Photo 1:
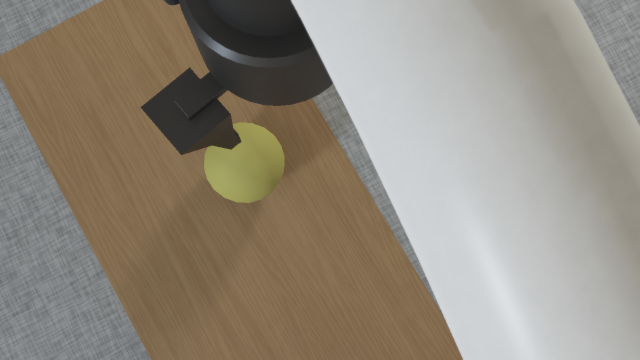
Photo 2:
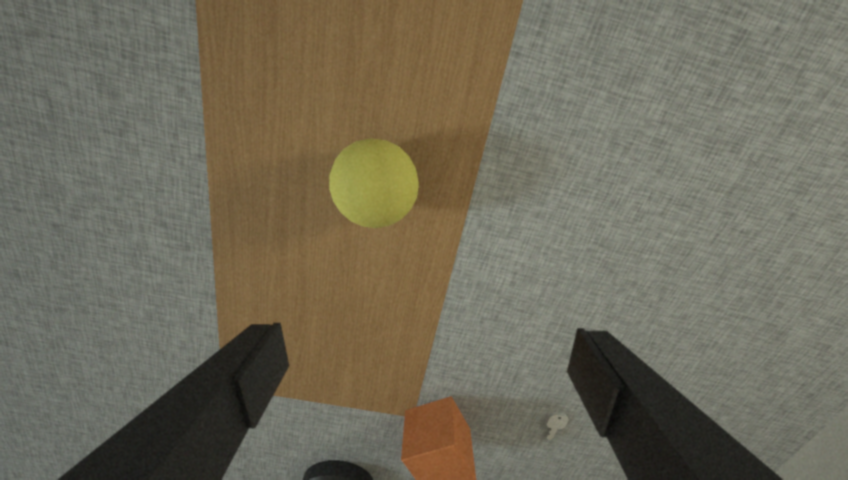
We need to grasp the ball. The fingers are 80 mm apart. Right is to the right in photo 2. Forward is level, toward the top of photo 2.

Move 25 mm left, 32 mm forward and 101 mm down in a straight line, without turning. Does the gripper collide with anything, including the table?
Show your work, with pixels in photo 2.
Path of the gripper's tip: (427, 347) to (382, 167)
Height above the table: 174 mm to 73 mm
Nothing is in the way.
Answer: No.
